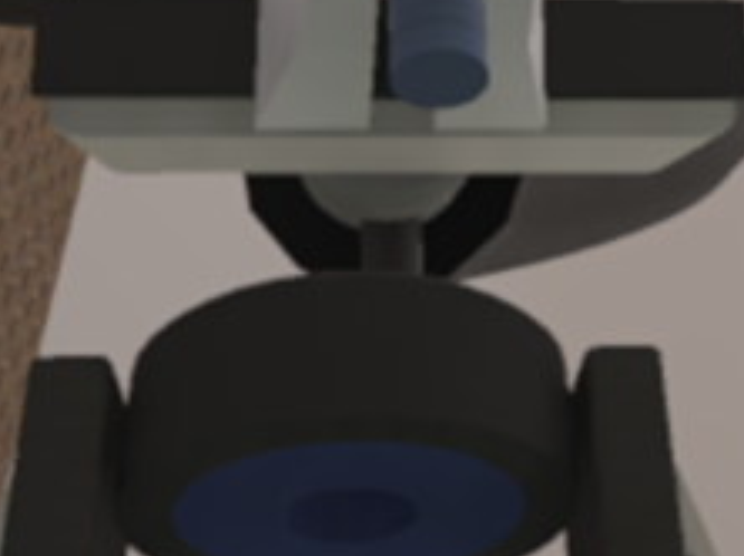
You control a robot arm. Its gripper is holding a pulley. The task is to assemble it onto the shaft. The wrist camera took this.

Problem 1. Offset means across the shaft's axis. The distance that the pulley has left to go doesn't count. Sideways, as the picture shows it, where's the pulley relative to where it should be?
Too far left

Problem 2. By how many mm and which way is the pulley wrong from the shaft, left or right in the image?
8.4 mm left

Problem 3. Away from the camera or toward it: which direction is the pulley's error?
Away from the camera.
